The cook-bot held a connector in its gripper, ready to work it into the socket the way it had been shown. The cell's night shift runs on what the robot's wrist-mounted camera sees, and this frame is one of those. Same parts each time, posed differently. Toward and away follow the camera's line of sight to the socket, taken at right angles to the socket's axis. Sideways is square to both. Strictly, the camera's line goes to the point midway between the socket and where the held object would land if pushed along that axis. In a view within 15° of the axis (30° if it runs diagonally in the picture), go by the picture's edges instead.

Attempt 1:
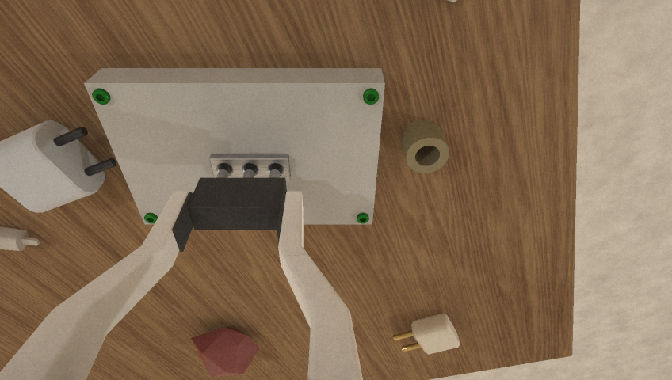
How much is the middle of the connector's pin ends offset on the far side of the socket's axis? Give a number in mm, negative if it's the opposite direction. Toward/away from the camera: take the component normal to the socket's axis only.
0.0
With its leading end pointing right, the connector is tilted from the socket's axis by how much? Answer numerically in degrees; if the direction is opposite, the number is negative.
0
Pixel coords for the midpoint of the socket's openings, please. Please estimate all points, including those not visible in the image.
(250, 169)

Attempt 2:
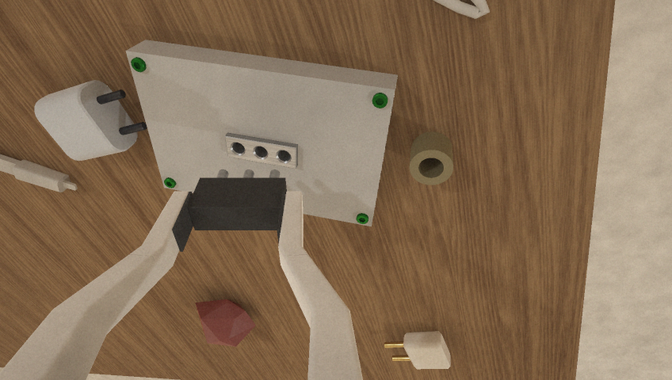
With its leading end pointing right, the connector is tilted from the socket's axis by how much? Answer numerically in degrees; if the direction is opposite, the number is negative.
-10
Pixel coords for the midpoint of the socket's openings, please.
(260, 152)

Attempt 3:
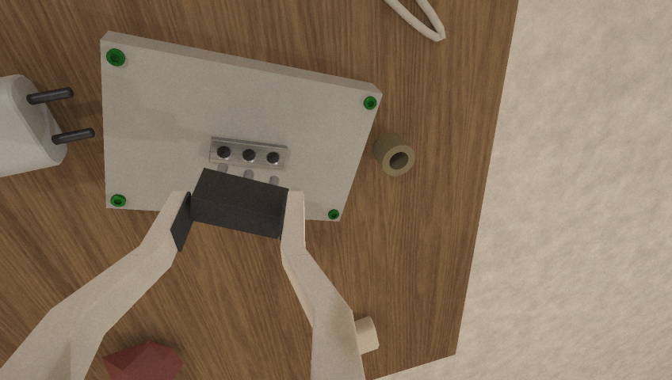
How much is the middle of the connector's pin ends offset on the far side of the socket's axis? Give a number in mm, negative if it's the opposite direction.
1.8
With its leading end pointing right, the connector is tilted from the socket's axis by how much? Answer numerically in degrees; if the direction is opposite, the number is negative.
15
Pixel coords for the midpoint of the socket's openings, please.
(249, 155)
